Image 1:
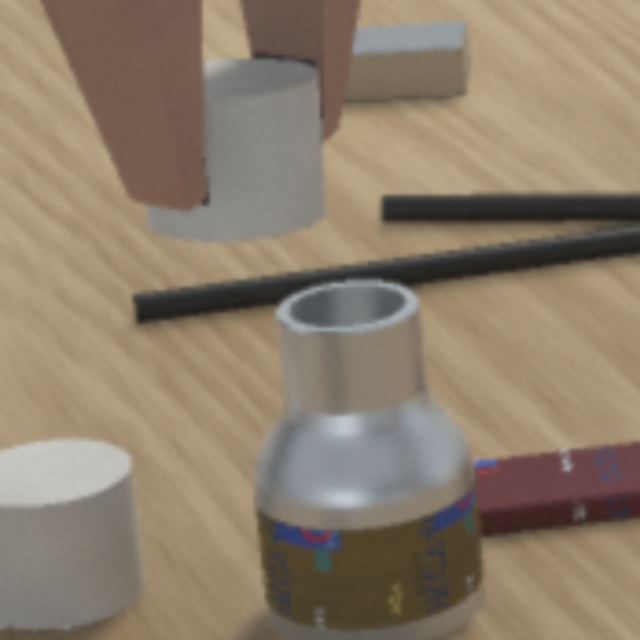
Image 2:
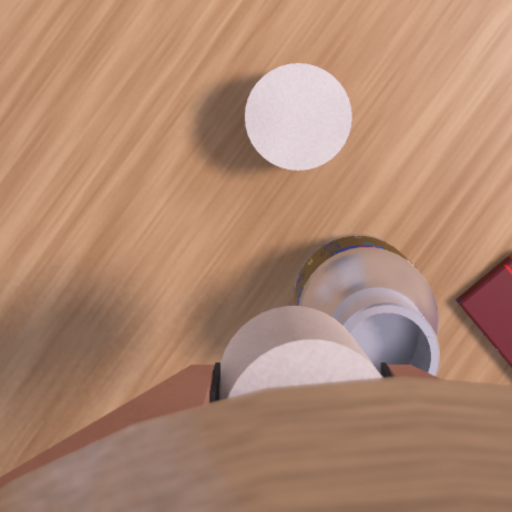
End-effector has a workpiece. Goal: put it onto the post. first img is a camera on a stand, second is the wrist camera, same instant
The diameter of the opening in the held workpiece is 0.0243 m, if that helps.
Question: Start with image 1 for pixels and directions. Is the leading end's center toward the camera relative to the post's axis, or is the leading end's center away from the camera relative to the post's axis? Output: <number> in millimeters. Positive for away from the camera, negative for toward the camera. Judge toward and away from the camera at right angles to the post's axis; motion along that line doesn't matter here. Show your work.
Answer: Image 1: leading end at (237, 219), post at (347, 306)
Image 2: leading end at (291, 380), post at (387, 356)
Let g be the gap along the axis, d the offset away from image 1's camera, and s the offset to the right in image 1
s ≈ -15.9 mm
In image 1 it looks 15.4 mm out along the axis: 0.94 g + 0.35 d = 15.4
In image 2 it looks -18.0 mm across the axis (right is positive): 0.98 d + 0.2 s = -18.0
Solving: g = 22.0 mm, d = -15.1 mm
So: -15.1
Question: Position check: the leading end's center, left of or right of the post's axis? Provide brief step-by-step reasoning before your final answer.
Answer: Leading end at (237, 219), post at (347, 306)
Gap along the axis ≈ 22.2 mm
Pushed straight on, it lands at (251, 349)
Its miss has a component of 99.7 px left
Scale that way ≈ 6.28 px/mm
Offset = 99.7 / 6.28 = 15.9 mm
So: Left
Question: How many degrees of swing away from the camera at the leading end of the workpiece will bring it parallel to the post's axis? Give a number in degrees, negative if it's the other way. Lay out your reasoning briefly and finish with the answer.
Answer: If it were straight, the workpiece would be seen about 71° from end-on
It's seen about 75° from end-on
Its tail end leans 75 - 71 = 4° away from the camera, so its leading end points toward the camera
So: 4
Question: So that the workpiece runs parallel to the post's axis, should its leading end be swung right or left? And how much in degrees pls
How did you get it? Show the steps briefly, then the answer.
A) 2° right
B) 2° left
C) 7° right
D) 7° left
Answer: Leading end at (237, 219)
20 mm back along its center line: (228, 96)
If it were straight, that would be at (224, 99)
The difference has a component of 4.4 px right
At about 6.5 px/mm, that's 4.4 / 6.5 = 0.7 mm
Its tail end leans asin(0.7 / 20) = 2° that way, so its leading end points left
So: A
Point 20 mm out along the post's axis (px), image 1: (335, 191)
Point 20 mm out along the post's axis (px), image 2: (404, 391)
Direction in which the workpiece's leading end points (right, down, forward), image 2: [-0.09, 0.03, 1.00]
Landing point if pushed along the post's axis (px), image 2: (287, 343)
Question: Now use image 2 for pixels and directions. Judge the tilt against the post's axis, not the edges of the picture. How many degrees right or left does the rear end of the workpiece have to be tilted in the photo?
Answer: 5° left.
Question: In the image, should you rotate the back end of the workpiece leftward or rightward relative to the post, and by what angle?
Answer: Leftward, 5°
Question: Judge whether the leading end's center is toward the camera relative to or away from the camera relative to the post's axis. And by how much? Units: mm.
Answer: 9.4 mm toward
